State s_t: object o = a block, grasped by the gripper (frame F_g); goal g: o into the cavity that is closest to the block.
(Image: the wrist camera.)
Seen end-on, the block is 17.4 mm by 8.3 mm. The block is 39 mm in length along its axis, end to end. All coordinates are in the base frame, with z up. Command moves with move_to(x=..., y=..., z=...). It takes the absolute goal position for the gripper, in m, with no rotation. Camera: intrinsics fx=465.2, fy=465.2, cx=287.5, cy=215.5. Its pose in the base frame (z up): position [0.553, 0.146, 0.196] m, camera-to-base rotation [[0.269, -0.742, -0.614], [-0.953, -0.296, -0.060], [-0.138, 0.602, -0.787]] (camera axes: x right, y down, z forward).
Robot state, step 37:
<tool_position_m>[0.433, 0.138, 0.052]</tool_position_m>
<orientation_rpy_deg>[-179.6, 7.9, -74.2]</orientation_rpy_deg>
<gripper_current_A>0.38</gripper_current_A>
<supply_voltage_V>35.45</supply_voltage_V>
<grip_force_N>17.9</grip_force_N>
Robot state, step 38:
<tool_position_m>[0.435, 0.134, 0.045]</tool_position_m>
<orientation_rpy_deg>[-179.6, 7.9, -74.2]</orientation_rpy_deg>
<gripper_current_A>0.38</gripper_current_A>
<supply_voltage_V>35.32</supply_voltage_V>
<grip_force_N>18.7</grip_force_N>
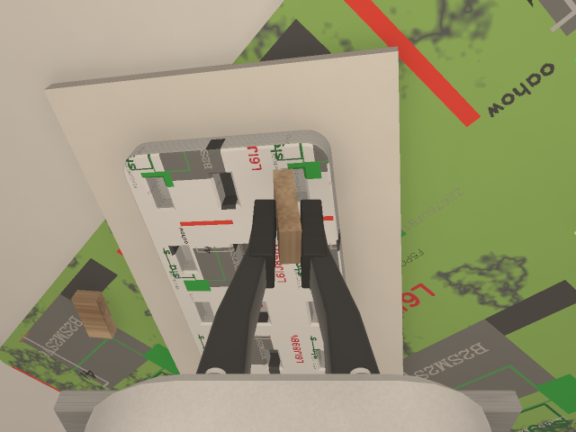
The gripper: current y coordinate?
0.134 m
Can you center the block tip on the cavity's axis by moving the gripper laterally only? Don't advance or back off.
move_to(x=0.431, y=0.128, z=0.045)
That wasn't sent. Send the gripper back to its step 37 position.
move_to(x=0.433, y=0.138, z=0.052)
